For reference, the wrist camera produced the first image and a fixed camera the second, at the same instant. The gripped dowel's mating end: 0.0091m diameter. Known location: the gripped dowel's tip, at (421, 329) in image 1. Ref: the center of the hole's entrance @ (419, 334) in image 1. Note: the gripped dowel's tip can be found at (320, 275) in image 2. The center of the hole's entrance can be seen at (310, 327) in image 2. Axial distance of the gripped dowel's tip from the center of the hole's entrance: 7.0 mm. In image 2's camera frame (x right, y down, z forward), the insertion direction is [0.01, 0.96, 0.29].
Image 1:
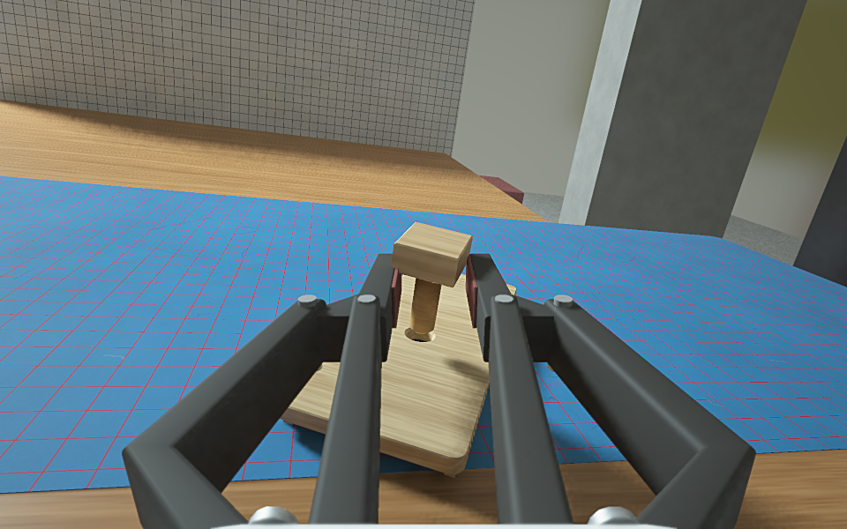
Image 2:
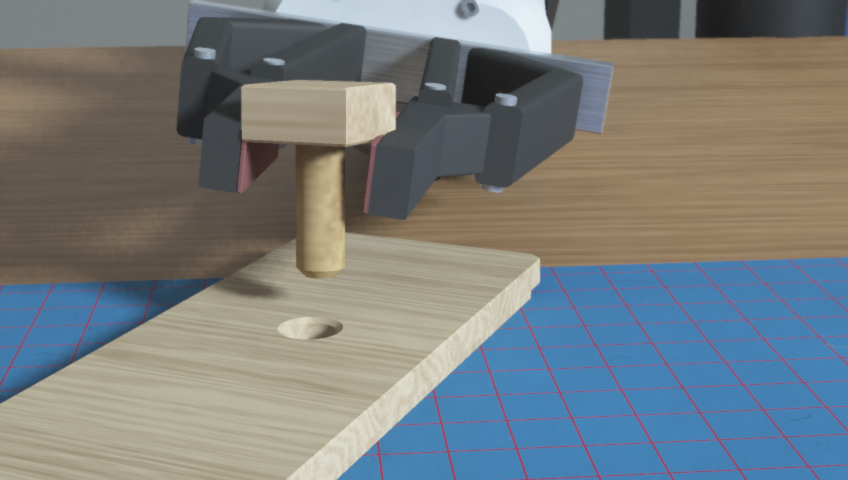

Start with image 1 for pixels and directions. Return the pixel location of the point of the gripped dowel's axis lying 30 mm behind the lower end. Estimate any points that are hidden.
(432, 254)
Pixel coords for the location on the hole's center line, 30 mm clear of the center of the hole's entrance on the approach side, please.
(430, 260)
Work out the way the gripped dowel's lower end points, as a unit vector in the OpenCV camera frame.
[-0.14, 0.89, 0.44]
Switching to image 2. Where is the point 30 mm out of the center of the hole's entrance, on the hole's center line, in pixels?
(305, 168)
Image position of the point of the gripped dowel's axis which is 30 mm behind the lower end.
(320, 115)
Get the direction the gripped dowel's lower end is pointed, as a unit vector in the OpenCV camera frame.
[-0.01, 0.99, 0.16]
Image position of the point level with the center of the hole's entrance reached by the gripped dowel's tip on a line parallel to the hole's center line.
(321, 310)
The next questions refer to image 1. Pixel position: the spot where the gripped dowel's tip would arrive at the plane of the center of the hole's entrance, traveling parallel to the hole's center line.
(418, 346)
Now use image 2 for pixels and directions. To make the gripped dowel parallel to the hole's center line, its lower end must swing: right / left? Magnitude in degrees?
Right, 1°
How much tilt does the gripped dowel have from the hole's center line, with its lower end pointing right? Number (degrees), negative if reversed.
-1
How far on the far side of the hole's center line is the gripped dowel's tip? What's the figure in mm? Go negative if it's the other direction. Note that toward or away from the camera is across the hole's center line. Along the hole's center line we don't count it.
9.2
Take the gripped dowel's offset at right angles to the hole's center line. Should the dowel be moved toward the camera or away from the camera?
toward the camera
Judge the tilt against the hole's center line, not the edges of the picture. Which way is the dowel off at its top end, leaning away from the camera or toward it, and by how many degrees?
Away from the camera, 7°
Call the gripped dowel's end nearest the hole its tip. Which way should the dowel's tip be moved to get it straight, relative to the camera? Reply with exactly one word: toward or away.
away
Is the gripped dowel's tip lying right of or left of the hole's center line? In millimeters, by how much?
Right, 2.2 mm
